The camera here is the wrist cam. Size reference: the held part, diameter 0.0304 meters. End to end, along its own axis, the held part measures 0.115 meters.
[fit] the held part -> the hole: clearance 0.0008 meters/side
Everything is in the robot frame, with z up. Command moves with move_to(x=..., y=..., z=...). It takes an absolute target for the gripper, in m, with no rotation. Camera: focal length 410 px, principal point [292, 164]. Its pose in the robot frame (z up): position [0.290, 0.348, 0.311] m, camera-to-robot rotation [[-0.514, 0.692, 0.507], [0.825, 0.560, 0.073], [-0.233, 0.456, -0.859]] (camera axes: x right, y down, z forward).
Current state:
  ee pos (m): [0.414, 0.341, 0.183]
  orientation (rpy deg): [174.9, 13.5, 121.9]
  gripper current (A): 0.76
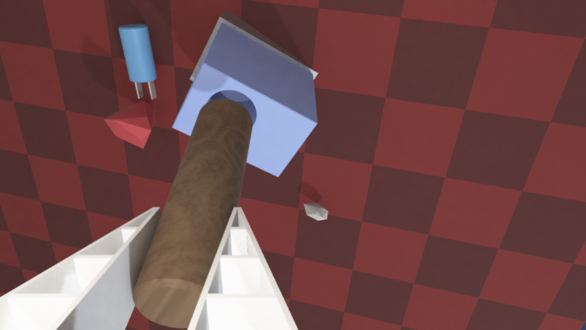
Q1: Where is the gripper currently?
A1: [0.414, 0.341, 0.183]
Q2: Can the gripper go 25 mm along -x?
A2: move_to(x=0.389, y=0.341, z=0.183)
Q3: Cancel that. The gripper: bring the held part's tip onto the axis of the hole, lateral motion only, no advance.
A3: move_to(x=0.423, y=0.345, z=0.182)
